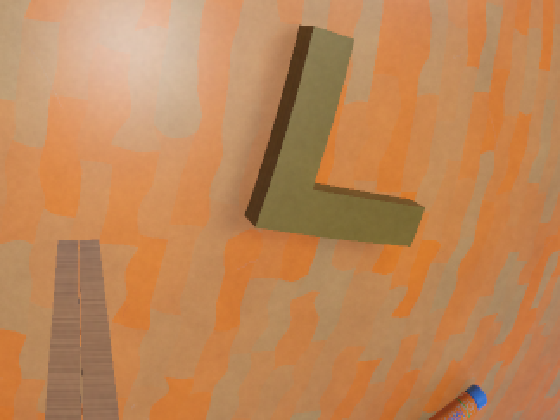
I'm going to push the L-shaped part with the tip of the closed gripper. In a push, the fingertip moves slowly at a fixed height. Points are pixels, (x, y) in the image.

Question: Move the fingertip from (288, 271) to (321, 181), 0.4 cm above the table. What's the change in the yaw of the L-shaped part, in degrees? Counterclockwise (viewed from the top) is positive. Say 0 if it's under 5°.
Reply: 0
